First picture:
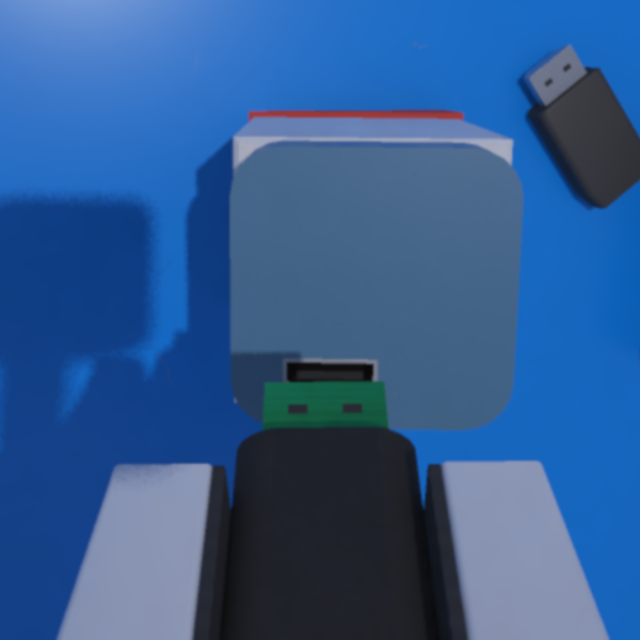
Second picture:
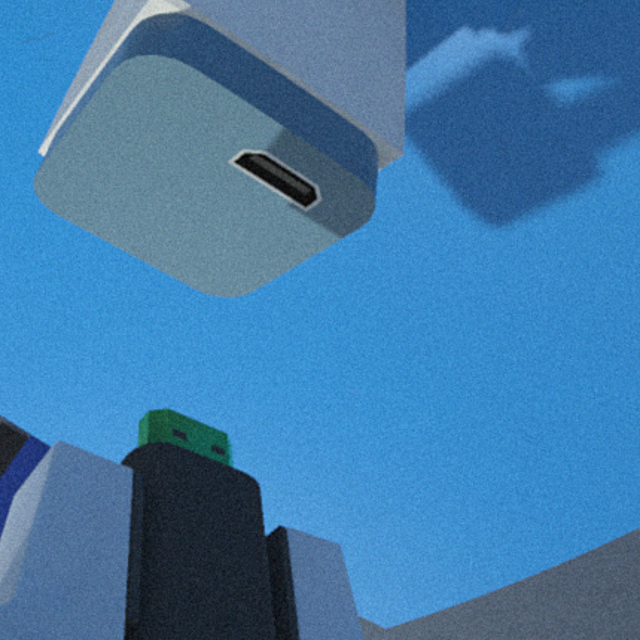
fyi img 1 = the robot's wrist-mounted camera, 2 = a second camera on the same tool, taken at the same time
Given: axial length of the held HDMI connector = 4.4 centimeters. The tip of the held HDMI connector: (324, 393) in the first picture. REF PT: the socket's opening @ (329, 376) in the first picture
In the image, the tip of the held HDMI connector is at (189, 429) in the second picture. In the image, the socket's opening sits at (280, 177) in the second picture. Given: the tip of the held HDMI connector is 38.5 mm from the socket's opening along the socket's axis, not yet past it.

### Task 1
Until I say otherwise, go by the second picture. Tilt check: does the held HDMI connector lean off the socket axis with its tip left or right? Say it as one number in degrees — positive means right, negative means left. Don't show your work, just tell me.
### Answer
-12
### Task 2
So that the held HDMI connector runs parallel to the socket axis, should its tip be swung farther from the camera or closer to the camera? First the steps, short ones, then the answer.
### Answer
If it were straight, the held HDMI connector would be seen about 70° from end-on
It's seen about 47° from end-on
Its tail end leans 70 - 47 = 23° closer to the camera, so its tip points farther from the camera
=> Closer
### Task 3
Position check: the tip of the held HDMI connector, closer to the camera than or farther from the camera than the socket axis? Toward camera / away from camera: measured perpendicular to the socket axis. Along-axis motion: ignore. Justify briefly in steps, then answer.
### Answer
The second picture: tip at (189, 429), socket at (280, 177)
The first picture: tip at (324, 393), socket at (329, 376)
Let g be the gap along the axis, d the offset away from the second picture's camera, and s the offset to the right in the second picture
s ≈ -4.8 mm
In the second picture it looks 36.7 mm out along the axis: 0.75 g + 0.66 d + 0.02 s = 36.7
In the first picture it looks 1.9 mm out along the axis: 0.36 g - 0.85 d + 0.39 s = 1.9
Solving: g = 38.6 mm, d = 11.9 mm
=> Farther
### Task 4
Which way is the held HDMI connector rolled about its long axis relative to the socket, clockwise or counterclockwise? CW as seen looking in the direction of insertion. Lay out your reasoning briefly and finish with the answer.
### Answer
Across its tip, its midline runs from (147, 410) to (230, 445)
Matched to the socket, that would run from (147, 409) to (229, 446)
So it's rolled about 2° counterclockwise
=> Counterclockwise
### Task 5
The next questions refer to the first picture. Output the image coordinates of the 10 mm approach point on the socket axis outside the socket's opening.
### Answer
(331, 400)
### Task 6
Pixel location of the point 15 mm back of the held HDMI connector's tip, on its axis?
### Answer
(326, 503)
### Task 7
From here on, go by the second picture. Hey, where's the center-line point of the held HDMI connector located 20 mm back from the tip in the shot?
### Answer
(192, 547)
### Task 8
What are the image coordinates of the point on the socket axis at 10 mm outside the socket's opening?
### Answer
(270, 228)
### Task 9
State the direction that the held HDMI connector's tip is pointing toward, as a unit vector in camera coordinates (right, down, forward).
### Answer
[0.02, -0.58, 0.81]
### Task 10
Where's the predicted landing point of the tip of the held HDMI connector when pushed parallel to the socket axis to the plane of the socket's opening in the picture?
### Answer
(241, 217)
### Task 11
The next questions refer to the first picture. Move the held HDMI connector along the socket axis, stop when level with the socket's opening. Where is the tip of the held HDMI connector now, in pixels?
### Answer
(321, 302)
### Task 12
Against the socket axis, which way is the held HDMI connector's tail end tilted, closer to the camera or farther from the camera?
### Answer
Farther
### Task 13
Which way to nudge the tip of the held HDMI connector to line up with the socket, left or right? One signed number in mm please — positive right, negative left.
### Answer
+0.8
